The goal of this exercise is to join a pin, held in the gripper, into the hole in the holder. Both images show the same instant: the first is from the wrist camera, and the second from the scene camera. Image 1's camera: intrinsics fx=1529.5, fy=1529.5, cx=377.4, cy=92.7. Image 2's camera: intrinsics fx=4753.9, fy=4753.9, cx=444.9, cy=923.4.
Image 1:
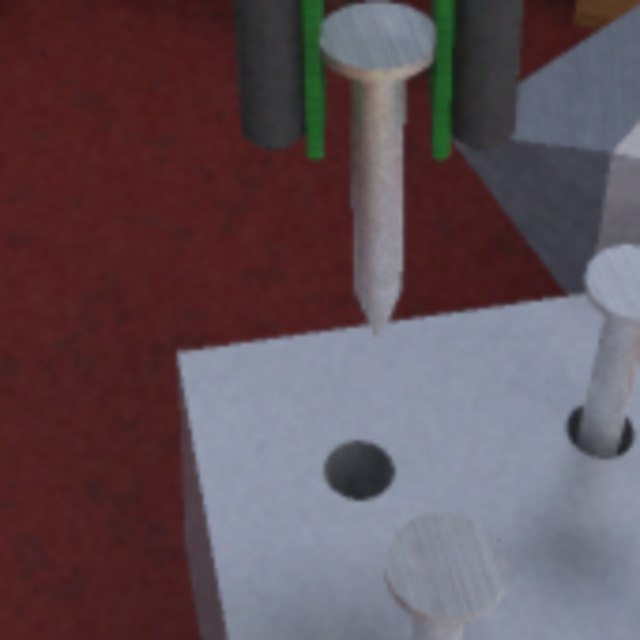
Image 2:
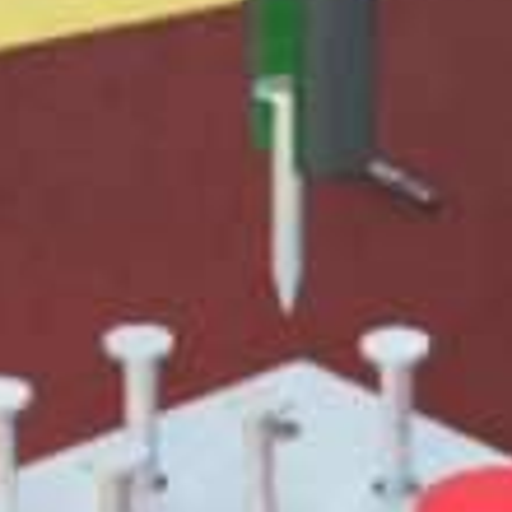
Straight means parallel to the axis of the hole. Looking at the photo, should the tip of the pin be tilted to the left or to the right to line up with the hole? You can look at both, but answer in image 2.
To the right.
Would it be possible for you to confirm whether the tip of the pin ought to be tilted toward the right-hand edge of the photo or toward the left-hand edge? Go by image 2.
It ought to be tilted toward the right-hand edge.
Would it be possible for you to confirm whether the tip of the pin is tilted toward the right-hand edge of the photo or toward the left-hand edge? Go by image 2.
It is tilted toward the left-hand edge.
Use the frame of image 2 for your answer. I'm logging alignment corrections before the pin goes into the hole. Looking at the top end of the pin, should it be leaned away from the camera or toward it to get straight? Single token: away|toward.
toward
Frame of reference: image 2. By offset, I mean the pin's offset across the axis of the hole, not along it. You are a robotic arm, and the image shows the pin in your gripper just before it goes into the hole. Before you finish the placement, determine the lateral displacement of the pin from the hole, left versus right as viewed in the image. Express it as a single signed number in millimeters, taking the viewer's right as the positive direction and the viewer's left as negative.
+1.4 mm
